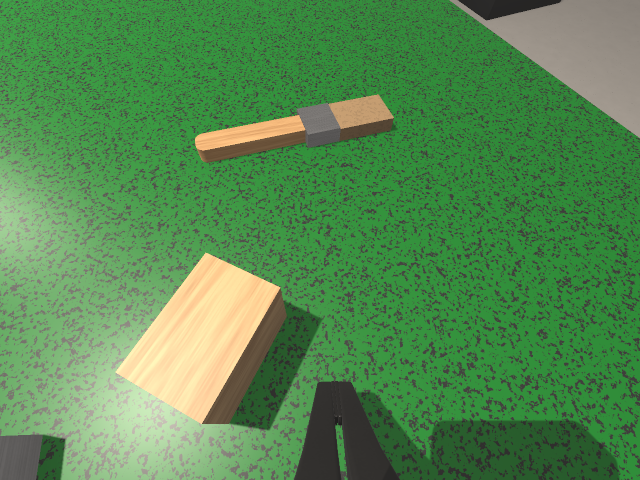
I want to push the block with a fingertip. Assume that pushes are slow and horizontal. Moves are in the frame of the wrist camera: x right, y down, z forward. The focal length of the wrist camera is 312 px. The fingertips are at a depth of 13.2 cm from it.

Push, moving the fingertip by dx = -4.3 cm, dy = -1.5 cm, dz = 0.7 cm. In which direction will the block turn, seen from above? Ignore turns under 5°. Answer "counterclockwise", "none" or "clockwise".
none

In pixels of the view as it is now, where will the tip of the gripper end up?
[236, 343]

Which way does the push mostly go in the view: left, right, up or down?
left

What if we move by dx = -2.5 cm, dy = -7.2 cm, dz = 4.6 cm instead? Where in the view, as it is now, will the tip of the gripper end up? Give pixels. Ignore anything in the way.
[285, 221]

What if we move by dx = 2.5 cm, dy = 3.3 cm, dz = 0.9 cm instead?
[389, 447]
